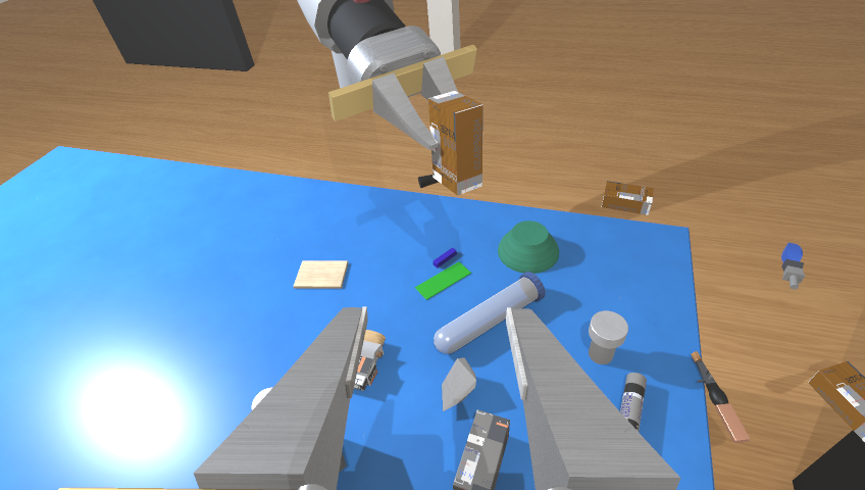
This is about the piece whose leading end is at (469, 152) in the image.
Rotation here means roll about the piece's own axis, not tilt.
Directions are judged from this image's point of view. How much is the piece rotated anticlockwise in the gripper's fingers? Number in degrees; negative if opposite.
-5
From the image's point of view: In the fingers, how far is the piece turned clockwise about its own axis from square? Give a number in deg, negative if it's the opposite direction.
5
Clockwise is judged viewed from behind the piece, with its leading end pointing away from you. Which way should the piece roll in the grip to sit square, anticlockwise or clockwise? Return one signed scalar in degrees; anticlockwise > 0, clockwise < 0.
-5
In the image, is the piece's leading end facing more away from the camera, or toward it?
toward
